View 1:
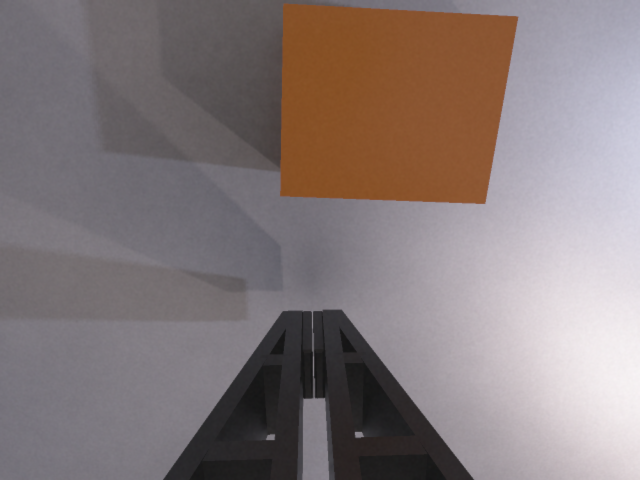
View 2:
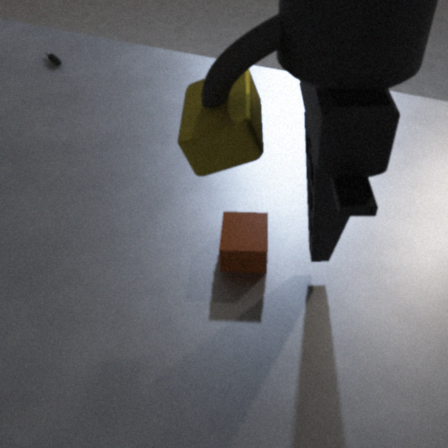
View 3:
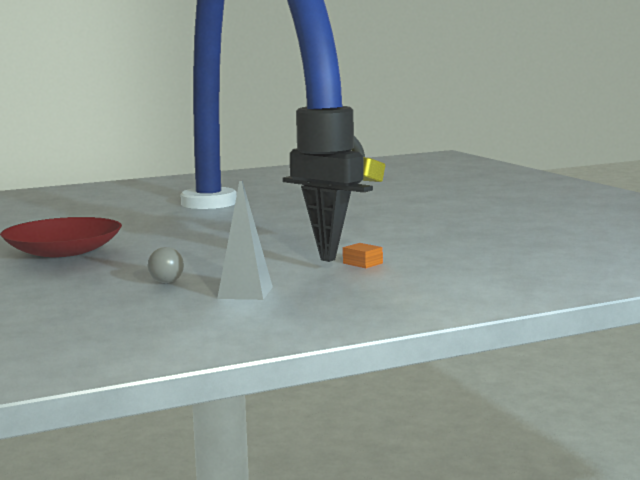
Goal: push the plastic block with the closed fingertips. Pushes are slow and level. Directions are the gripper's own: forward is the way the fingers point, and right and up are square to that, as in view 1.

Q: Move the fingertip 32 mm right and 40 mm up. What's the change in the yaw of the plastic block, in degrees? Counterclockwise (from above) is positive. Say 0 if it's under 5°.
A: 31

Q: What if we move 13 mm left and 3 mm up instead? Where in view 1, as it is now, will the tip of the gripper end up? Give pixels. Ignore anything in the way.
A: [253, 321]

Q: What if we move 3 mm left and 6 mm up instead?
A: [299, 311]
